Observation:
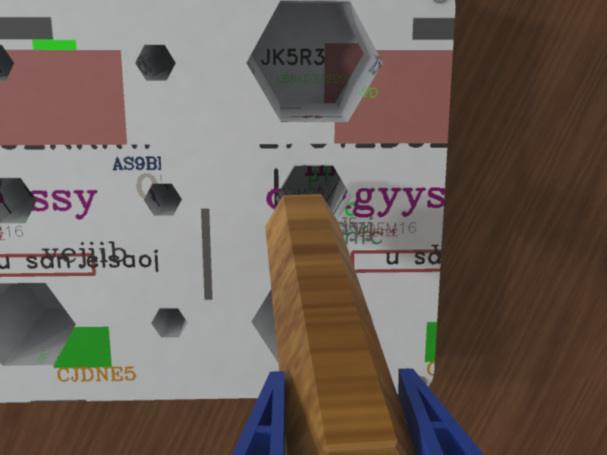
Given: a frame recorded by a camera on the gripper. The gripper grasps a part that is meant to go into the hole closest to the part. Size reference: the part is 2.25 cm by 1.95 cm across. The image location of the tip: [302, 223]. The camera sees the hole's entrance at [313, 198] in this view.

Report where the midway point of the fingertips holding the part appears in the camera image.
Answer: [341, 392]
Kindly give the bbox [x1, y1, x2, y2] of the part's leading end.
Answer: [269, 195, 333, 251]
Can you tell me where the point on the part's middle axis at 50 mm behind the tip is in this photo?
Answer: [319, 303]
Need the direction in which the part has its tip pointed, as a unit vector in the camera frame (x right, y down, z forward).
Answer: [-0.09, -0.39, 0.92]
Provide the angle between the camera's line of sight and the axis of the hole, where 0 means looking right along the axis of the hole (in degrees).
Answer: 15°
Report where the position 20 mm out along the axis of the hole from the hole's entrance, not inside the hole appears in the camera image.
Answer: [317, 214]
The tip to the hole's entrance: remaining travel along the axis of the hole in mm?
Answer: Hard to tell when looking along the axis: about 22 to 48 mm. A look from the side would help.
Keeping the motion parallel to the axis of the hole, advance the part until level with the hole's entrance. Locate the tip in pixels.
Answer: [298, 199]
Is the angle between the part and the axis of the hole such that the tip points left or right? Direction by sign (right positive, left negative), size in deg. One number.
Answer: -3
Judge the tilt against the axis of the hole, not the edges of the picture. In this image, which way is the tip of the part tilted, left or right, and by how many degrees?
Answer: Left, 3 degrees
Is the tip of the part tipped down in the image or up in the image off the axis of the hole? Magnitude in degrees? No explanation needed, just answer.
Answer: Up, 7°
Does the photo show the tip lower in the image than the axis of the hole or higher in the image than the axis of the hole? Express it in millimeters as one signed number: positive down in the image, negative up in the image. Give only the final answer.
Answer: 0
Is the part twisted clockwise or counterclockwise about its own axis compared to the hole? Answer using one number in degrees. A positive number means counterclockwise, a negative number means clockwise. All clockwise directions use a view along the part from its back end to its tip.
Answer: 1
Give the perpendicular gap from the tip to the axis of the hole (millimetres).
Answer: 5 mm
